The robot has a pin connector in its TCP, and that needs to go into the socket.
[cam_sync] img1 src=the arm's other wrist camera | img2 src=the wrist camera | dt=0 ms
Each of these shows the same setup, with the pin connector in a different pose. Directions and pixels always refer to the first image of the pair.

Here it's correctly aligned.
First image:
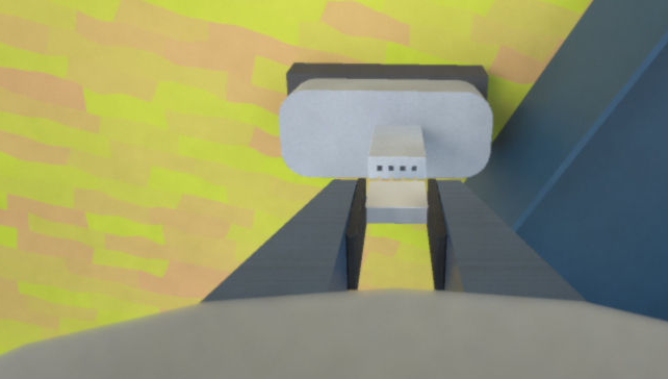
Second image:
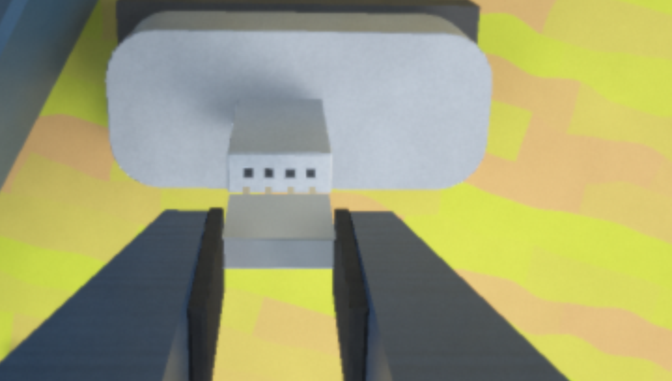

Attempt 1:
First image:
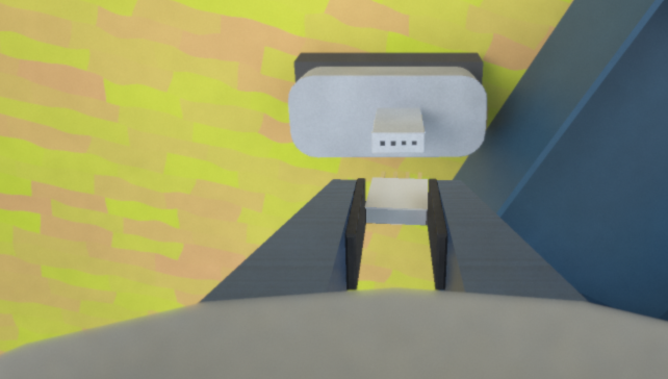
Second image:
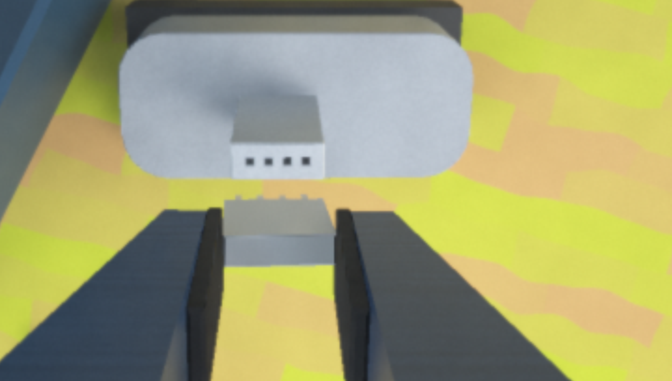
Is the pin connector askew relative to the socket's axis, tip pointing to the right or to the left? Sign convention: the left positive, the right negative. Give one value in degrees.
-3.6

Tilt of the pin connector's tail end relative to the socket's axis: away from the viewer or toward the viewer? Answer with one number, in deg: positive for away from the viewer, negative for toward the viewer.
4.3

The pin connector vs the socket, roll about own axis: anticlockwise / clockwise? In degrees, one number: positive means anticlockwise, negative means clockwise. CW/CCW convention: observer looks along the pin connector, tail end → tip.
-0.7

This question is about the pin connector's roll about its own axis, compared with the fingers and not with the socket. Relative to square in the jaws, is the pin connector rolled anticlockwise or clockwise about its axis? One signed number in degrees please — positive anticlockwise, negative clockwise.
0.1
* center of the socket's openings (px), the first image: [398, 143]
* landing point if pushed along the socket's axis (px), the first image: [401, 148]

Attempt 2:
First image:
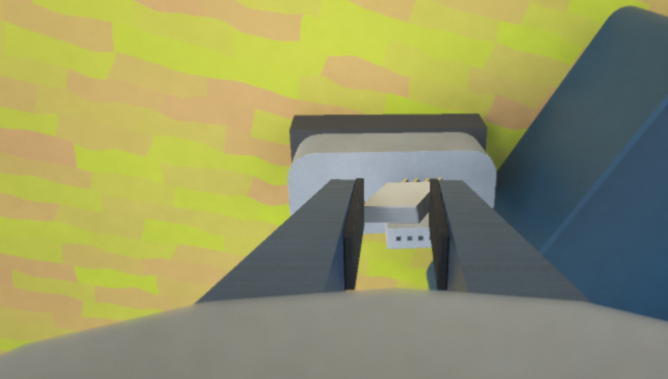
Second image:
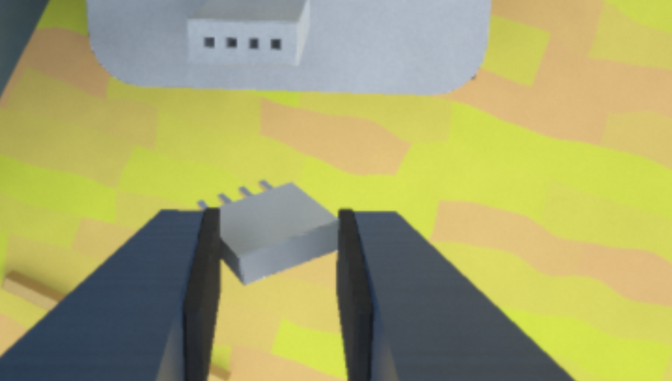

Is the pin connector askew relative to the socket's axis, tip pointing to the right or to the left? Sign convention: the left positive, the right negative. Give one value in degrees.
-26.5

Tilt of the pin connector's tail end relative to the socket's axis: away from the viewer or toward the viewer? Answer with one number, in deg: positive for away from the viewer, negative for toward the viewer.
-7.6

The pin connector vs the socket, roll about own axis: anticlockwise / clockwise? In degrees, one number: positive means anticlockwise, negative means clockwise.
11.0

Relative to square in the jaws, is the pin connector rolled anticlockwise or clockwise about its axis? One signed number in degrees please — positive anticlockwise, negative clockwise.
11.0
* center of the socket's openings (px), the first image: [415, 238]
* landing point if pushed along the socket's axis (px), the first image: [420, 171]

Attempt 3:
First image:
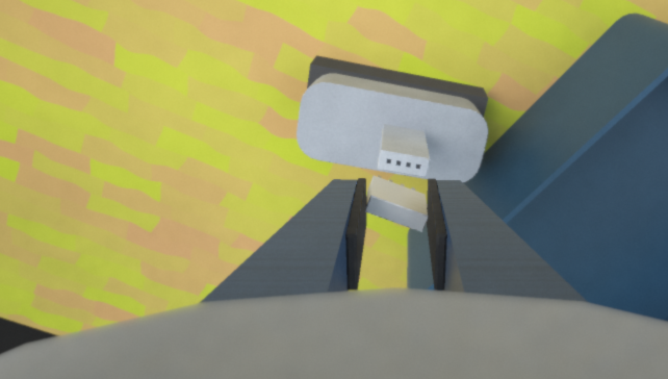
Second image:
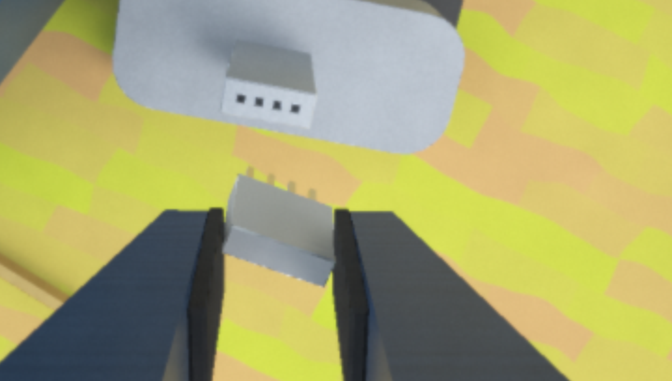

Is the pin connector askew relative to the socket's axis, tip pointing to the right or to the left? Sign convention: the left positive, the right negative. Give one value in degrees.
0.7

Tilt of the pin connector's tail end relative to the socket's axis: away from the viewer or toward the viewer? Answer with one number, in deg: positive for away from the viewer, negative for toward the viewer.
-4.2

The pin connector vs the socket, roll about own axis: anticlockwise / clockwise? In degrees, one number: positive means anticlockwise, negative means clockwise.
-10.7

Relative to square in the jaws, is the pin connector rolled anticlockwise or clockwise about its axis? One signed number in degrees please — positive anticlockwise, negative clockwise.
-20.9
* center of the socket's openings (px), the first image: [403, 164]
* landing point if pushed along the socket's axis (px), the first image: [396, 152]

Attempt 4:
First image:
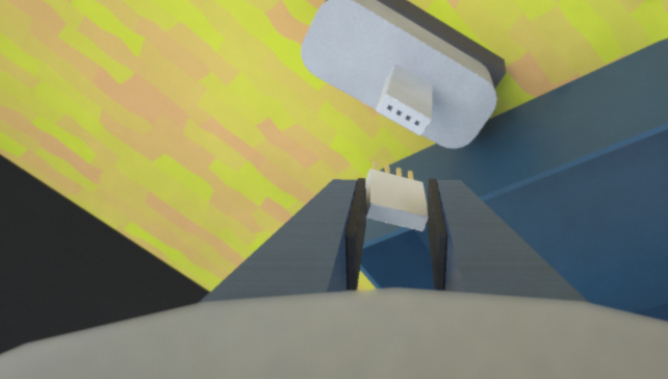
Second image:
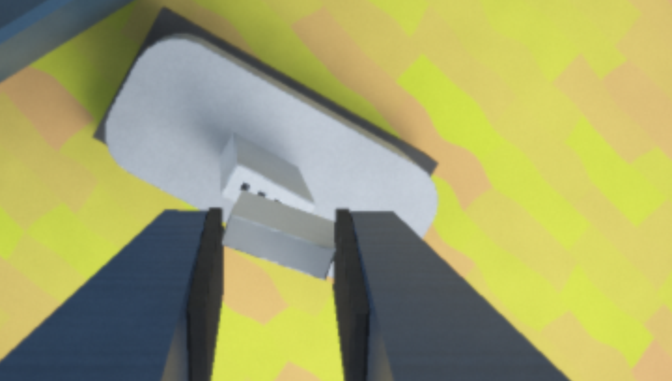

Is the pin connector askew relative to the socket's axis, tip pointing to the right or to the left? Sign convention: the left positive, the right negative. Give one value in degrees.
7.8

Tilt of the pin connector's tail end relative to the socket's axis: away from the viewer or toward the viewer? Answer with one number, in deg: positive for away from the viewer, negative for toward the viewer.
0.6

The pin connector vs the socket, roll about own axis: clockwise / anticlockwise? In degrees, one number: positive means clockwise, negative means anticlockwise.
-10.5

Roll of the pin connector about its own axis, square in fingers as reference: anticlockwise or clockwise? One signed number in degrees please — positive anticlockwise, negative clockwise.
-18.4
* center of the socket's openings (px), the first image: [403, 115]
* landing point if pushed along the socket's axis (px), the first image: [399, 130]
